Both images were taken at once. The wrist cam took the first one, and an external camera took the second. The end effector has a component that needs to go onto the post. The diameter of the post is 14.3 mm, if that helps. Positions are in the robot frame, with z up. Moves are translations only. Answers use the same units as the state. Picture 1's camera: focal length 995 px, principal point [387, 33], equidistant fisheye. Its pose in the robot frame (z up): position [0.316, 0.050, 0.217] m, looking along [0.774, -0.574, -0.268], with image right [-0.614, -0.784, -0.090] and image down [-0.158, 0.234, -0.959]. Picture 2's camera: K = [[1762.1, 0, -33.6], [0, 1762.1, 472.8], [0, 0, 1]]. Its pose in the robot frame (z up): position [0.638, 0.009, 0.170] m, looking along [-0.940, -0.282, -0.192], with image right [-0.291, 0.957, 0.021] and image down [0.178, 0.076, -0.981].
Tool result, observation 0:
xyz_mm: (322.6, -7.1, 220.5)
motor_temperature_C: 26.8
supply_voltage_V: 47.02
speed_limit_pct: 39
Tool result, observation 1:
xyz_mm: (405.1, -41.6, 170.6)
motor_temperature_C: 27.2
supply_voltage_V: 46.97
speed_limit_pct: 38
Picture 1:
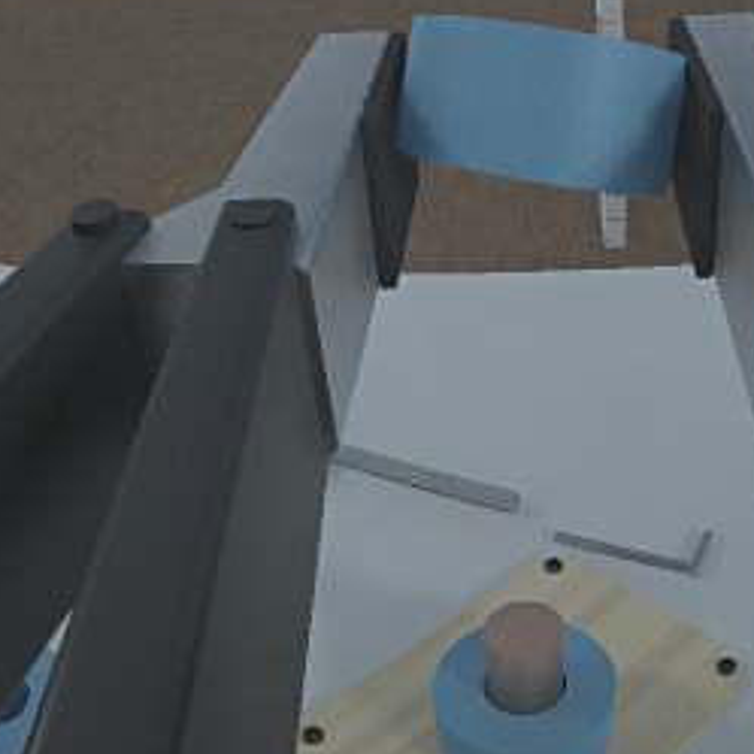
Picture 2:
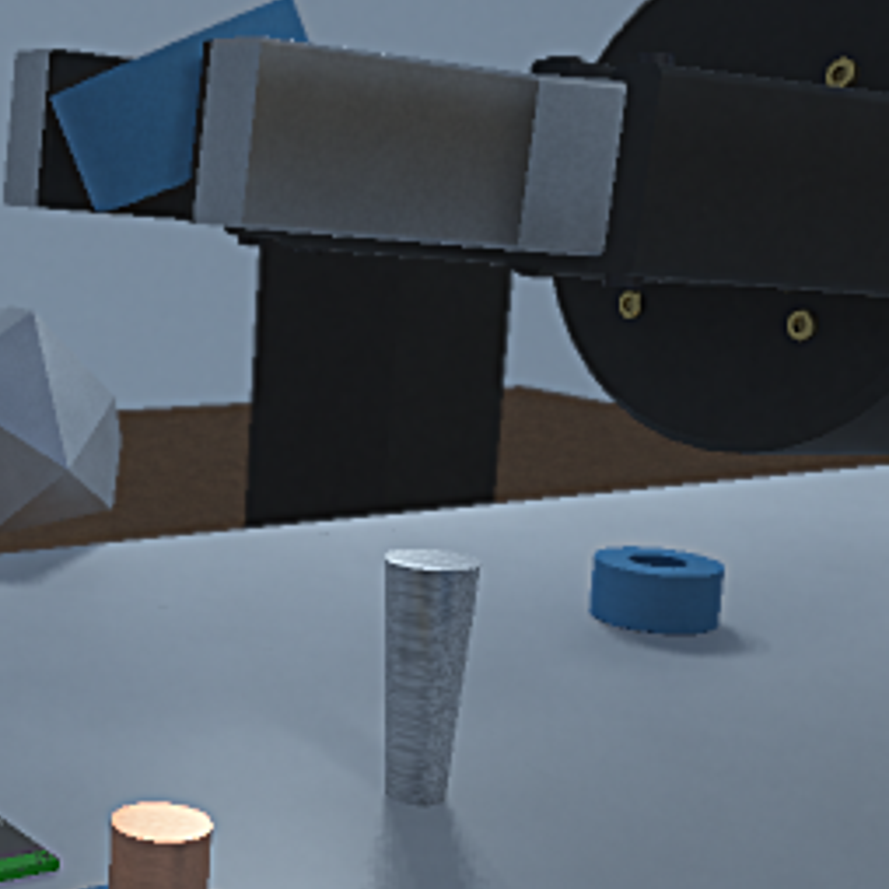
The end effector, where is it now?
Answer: (405.1, -41.6, 170.6)

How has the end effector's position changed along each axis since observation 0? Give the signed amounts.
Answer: (82.5, -34.5, -49.9)
